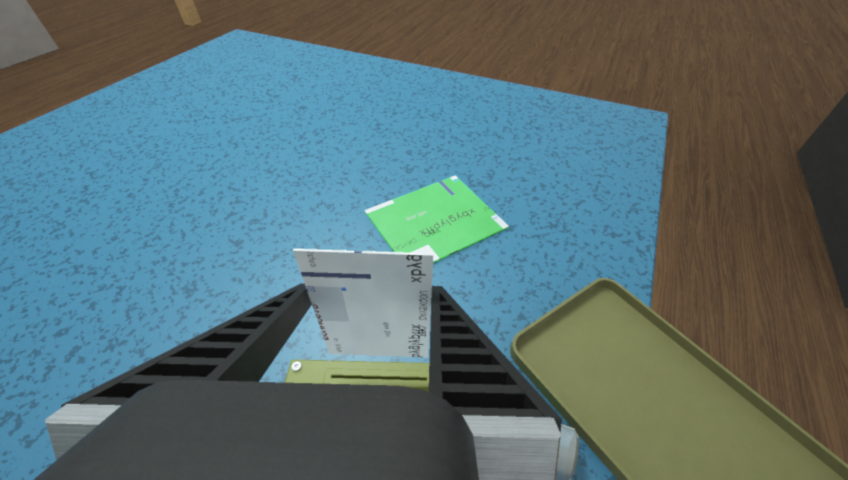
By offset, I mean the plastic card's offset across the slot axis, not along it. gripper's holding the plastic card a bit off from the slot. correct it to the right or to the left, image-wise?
to the left
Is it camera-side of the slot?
No.
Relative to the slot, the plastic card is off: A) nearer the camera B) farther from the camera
B
